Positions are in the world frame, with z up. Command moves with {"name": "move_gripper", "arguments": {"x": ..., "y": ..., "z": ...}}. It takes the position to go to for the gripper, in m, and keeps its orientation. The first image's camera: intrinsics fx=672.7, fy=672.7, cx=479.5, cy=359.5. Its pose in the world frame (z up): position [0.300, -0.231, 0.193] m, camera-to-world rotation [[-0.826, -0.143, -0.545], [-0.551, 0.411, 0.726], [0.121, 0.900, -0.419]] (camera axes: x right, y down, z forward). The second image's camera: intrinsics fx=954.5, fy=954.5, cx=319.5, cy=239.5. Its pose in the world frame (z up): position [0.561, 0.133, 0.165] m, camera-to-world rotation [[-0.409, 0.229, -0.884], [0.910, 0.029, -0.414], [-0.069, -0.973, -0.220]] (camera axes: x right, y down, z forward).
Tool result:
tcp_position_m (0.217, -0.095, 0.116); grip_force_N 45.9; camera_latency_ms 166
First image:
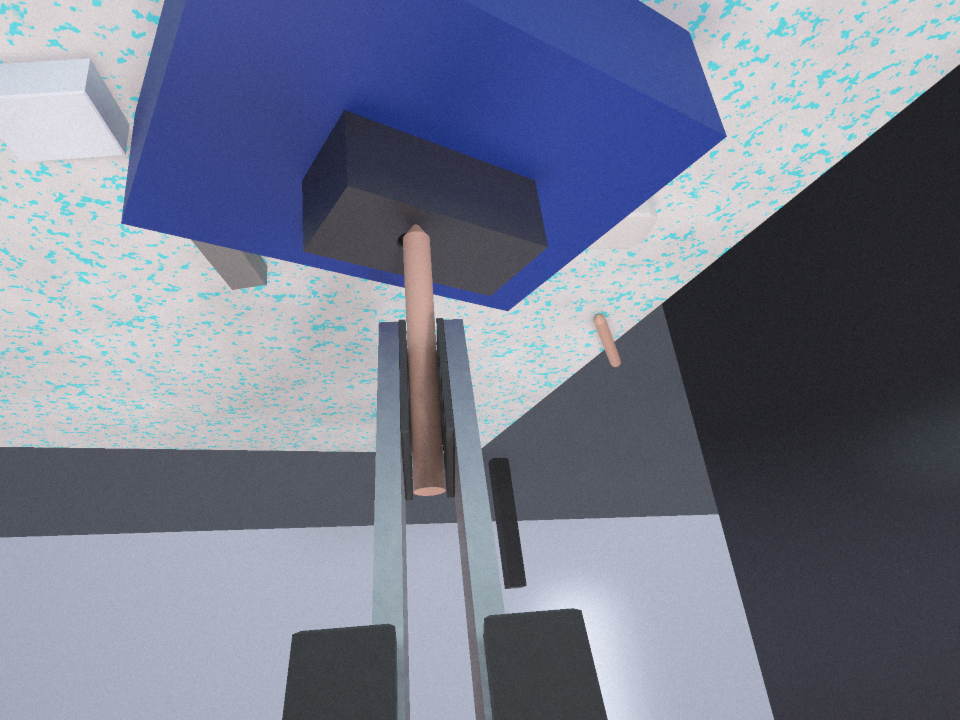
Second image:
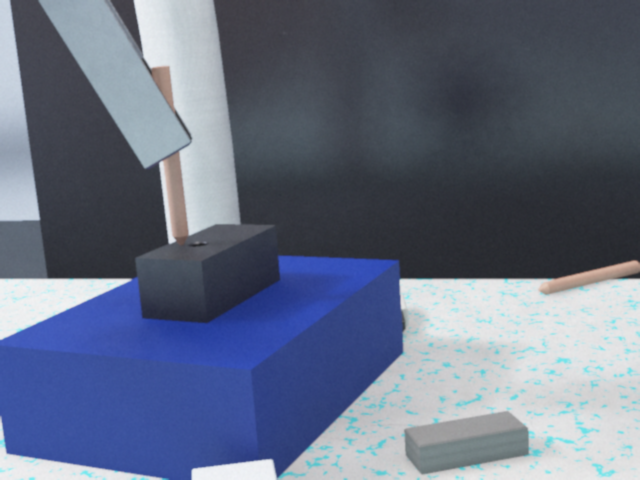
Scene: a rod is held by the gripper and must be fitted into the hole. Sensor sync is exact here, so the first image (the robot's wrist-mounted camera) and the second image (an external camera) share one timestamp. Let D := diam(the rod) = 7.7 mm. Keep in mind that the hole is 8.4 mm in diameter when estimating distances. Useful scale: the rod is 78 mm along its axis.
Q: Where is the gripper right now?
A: (0.217, -0.095, 0.116)
